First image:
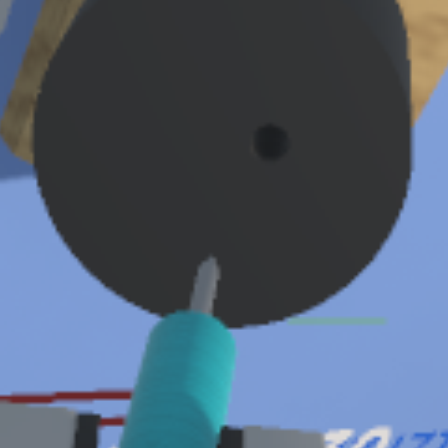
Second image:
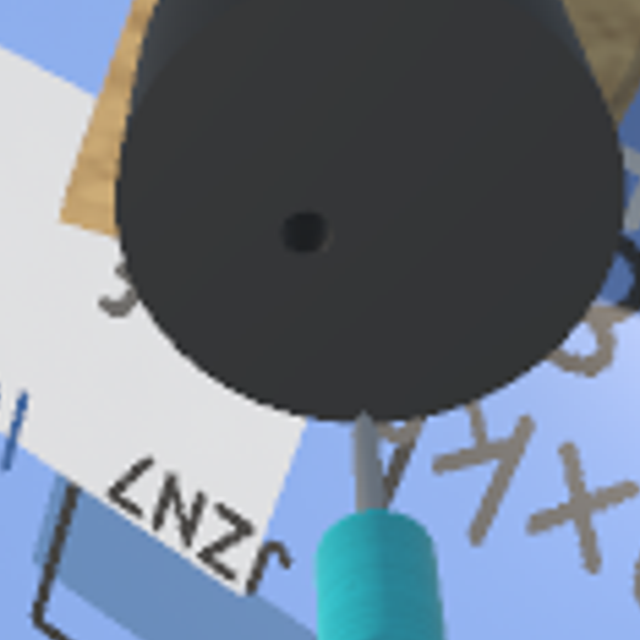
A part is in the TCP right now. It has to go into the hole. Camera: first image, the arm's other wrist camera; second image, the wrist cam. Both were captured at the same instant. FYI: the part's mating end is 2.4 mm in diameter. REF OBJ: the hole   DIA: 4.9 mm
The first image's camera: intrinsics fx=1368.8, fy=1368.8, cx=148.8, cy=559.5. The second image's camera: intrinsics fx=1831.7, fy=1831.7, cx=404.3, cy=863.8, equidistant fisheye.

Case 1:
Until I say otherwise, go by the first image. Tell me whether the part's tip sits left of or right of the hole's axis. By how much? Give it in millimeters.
left, 4.4 mm
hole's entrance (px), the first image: [269, 143]
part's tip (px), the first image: [211, 257]
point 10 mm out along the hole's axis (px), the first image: [264, 171]
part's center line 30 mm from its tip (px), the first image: [183, 388]
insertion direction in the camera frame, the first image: [0.13, -0.62, 0.78]
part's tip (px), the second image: [363, 413]
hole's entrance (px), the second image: [306, 233]
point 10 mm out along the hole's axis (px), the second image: [308, 275]
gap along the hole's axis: 37.1 mm
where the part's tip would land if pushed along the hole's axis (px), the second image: [348, 234]
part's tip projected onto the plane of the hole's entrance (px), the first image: [237, 139]
